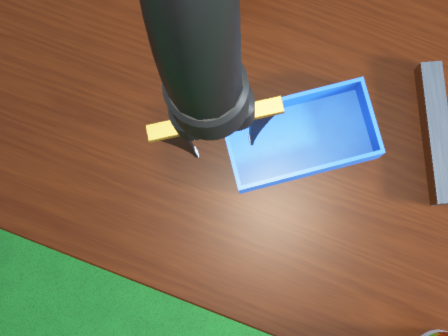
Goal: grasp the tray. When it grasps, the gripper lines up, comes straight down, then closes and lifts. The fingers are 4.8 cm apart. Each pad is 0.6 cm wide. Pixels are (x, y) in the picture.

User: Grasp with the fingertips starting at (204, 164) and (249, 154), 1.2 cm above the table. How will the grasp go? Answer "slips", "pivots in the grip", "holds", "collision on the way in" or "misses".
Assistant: holds
